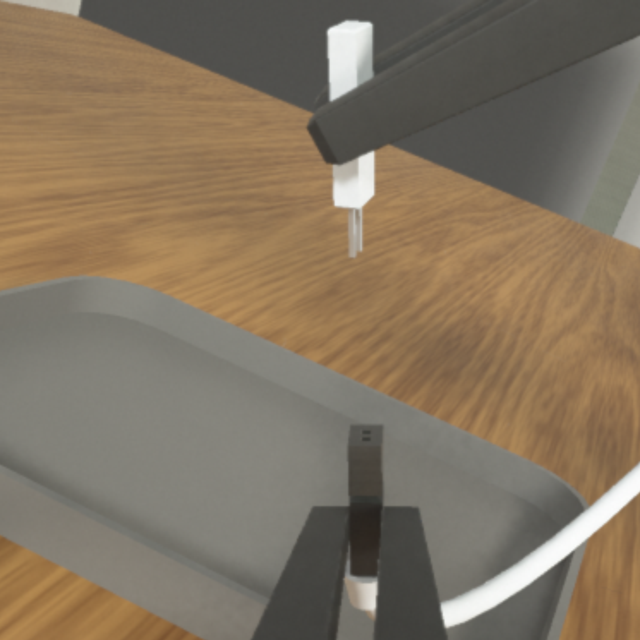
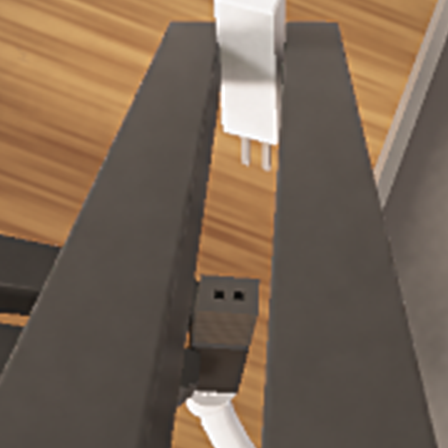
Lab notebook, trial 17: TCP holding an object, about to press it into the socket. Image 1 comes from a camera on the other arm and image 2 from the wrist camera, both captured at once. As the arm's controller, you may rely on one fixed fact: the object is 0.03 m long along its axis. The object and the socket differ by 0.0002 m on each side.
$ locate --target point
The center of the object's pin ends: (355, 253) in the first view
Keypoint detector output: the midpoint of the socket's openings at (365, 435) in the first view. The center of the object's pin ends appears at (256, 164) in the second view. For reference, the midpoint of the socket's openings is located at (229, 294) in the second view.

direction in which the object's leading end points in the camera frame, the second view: [-0.02, 0.69, 0.72]

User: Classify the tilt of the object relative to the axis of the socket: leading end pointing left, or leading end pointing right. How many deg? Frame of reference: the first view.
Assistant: 0.4° right
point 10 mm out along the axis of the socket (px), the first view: (365, 373)

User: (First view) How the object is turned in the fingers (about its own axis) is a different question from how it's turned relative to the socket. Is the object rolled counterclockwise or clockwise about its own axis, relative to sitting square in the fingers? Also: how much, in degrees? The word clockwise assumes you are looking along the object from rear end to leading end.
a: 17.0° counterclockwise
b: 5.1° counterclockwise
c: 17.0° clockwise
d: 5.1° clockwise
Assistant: c

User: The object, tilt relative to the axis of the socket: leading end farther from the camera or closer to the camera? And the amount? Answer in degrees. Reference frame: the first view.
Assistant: 8.5° farther

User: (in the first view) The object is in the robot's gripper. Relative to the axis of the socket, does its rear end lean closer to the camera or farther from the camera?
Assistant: closer

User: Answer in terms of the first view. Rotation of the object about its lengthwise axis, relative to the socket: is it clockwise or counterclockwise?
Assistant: clockwise

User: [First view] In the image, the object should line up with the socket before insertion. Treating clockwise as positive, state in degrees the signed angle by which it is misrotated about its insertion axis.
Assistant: +17.0°
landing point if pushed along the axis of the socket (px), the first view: (358, 435)
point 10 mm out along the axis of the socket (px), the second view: (238, 254)
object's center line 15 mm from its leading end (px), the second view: (253, 84)
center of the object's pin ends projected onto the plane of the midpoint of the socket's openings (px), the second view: (229, 286)
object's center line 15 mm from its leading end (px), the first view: (353, 145)

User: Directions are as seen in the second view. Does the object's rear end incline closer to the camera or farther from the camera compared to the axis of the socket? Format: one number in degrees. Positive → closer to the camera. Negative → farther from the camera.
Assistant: 1.3

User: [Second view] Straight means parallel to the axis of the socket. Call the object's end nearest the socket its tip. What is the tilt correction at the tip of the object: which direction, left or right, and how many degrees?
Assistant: Left, 8.4°

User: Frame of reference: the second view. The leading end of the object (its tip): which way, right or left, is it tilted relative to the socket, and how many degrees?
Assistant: Right, 8.4°
